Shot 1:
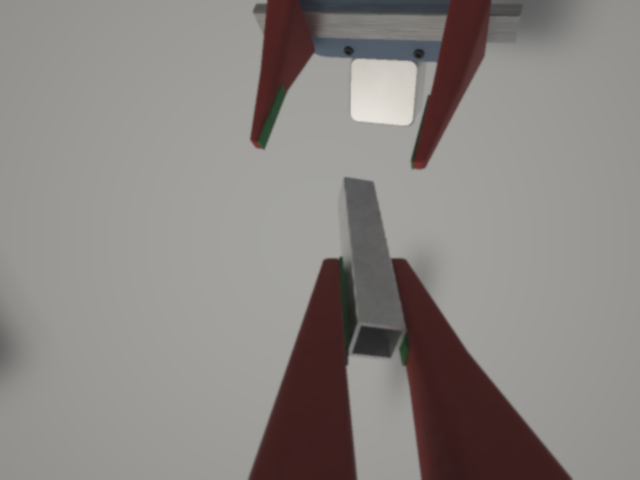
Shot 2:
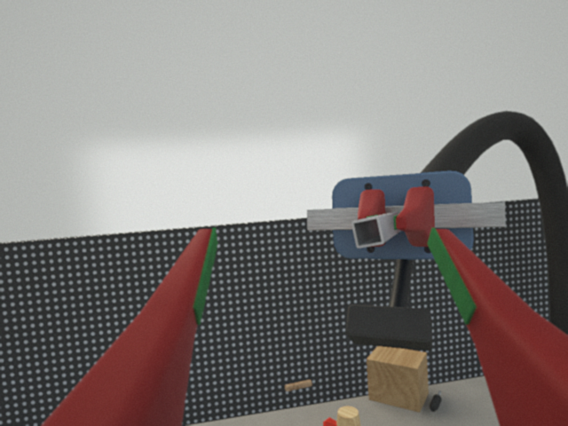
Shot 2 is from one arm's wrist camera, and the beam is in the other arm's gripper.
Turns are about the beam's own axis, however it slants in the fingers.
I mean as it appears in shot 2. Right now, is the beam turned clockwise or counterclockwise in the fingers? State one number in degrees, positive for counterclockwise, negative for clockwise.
+10
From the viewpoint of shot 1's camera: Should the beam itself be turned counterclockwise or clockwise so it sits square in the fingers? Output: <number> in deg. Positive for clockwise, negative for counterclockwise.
-10
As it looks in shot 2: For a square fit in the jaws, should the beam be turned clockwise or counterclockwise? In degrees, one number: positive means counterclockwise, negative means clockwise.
-10
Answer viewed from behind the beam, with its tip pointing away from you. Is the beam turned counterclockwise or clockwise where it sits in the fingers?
Clockwise
